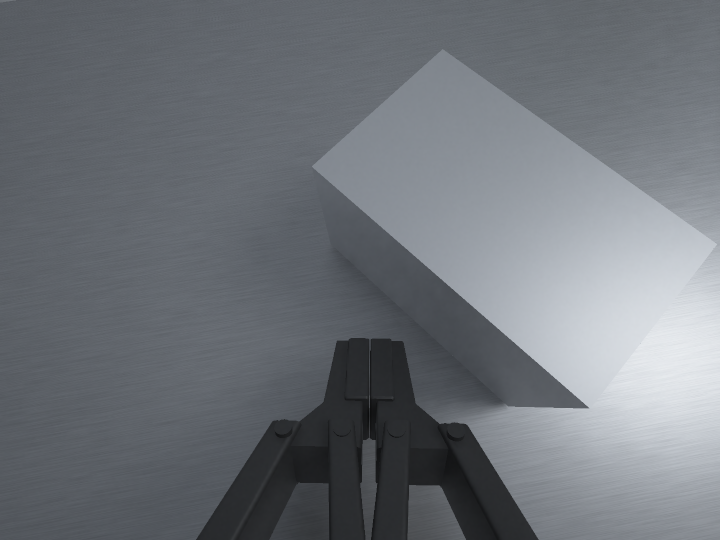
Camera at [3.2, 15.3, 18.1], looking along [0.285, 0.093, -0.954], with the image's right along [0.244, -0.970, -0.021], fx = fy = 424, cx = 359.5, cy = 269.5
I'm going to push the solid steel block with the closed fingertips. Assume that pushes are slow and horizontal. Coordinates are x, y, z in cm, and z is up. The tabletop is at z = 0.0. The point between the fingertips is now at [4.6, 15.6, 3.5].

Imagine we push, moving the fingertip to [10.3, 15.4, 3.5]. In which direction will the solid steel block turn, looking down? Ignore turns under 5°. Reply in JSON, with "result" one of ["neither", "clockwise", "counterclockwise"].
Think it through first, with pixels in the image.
The push goes from [369, 359] to [413, 210].
In the image, it goes mostly up.
The center of mass is at [478, 244].
The push's line passes left of the center of mass.
Pushing up, left of the center of mass, turns it clockwise.
Answer: {"result": "clockwise"}

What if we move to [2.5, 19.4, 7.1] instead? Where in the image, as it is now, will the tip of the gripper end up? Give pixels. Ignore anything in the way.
[204, 393]

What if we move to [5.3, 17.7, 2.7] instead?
[318, 329]
